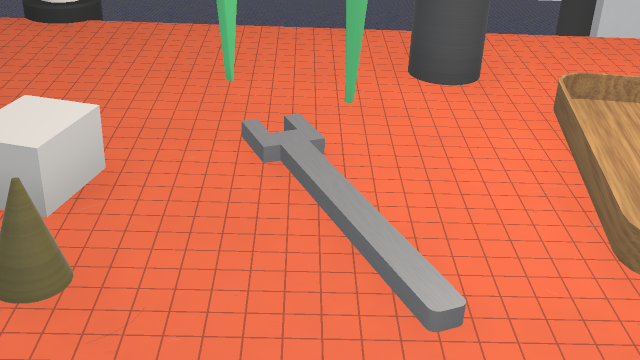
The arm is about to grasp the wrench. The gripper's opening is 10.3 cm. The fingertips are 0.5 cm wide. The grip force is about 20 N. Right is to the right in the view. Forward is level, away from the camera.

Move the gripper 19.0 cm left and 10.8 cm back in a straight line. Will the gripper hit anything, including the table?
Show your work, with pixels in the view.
Path of the gripper's tip: (287, 90) to (12, 135)
Height above the table: 2.6 cm to 2.6 cm
After 21.0 cm, a finger hits the box at (80, 117).
Answer: Yes
